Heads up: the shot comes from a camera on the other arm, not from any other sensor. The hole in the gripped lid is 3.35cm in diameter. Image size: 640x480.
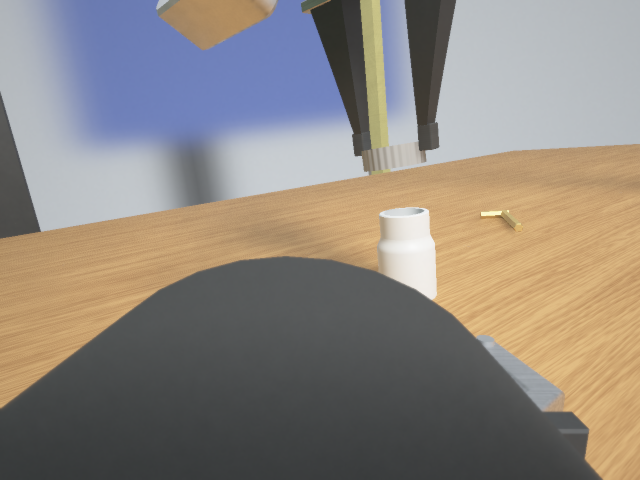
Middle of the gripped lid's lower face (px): x=394, y=166
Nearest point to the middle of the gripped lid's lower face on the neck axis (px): x=401, y=165
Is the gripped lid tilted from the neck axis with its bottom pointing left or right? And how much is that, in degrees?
Right, 3°
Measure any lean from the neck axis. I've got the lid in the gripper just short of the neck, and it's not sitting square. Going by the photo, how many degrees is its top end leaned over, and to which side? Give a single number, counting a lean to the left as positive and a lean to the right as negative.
3°
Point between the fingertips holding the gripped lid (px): x=394, y=152
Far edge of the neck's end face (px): x=403, y=207
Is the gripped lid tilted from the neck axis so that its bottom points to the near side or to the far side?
Near side
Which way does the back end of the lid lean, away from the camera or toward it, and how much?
Away from the camera, 2 degrees.
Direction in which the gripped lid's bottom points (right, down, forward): [0.16, 0.97, 0.20]
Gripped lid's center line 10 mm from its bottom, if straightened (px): x=393, y=150
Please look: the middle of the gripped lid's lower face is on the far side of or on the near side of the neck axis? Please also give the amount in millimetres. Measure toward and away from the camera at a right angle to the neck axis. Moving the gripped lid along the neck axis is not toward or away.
Hard to tell from this view: somewhere between 17.0 mm to the near side and 1.0 mm to the near side. I'd look again from closer, or from another side.
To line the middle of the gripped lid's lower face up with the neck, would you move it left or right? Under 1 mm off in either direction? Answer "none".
Right
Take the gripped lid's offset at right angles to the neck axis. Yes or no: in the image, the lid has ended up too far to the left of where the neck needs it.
Yes
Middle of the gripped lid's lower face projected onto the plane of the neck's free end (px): x=397, y=213
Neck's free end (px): x=403, y=211
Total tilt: 4°
